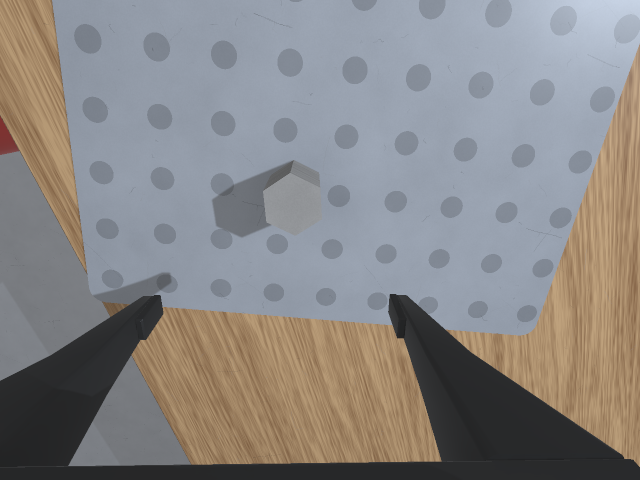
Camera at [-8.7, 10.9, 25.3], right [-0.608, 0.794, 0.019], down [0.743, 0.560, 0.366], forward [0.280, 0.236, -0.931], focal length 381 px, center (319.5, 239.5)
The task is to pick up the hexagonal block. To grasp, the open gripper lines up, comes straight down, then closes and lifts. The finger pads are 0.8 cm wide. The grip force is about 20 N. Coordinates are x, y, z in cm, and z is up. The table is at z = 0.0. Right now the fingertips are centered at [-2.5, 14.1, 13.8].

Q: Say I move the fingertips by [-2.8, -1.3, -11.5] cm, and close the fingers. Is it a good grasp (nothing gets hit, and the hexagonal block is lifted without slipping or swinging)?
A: No

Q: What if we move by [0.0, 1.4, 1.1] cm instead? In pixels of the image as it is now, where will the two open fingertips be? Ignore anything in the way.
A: [188, 344] and [426, 342]

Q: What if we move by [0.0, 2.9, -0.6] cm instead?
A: [236, 335] and [442, 334]
